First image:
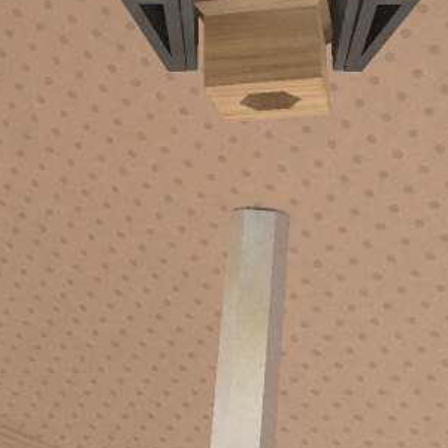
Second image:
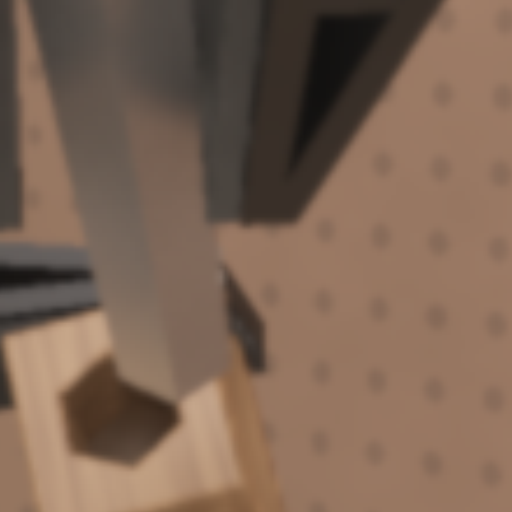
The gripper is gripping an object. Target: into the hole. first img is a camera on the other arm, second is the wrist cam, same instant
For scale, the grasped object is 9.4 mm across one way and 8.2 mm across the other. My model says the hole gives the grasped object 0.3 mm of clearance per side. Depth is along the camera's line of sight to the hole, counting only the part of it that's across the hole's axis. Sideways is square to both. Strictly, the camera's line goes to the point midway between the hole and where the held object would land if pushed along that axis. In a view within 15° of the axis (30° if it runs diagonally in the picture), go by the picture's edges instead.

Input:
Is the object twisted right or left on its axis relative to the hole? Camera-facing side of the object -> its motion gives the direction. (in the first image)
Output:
Right

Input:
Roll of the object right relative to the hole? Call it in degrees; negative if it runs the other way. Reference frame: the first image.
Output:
9

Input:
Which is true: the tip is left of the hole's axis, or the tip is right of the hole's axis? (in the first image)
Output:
Left

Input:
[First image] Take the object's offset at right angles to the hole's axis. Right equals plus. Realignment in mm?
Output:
2.1 mm

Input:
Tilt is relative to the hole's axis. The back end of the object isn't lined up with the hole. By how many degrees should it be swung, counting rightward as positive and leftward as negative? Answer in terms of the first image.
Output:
+6°

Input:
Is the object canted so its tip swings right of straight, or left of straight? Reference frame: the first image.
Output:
Right

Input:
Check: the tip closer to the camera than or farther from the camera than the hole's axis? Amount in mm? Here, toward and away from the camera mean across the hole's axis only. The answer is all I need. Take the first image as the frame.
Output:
Farther, 6.8 mm

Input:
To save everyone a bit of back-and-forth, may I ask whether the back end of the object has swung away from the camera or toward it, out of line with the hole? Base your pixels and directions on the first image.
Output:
Away

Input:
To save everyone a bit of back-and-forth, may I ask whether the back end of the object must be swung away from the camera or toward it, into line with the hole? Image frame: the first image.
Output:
Toward

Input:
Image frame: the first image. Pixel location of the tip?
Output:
(260, 209)

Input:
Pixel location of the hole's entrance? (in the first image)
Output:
(270, 102)

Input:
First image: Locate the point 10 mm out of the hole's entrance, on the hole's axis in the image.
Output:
(272, 164)

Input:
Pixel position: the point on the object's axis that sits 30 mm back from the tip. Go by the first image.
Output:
(245, 414)

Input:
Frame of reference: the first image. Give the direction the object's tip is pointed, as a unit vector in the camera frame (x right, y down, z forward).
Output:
[0.08, -0.95, 0.30]

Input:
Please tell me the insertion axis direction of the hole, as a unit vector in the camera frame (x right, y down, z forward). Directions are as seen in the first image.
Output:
[-0.03, -0.92, 0.40]

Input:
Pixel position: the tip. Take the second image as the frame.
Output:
(173, 344)

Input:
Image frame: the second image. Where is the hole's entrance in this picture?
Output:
(119, 407)

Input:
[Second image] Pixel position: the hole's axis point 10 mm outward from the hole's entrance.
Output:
(95, 359)

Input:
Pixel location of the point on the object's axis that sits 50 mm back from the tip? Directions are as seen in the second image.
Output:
(126, 76)

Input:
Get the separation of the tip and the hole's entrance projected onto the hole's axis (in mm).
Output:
15.5 mm

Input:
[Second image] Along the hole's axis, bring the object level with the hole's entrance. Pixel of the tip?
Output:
(206, 420)

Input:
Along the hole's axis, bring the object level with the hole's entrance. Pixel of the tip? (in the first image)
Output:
(257, 116)

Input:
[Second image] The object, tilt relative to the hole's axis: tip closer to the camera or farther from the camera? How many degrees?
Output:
Farther, 8°
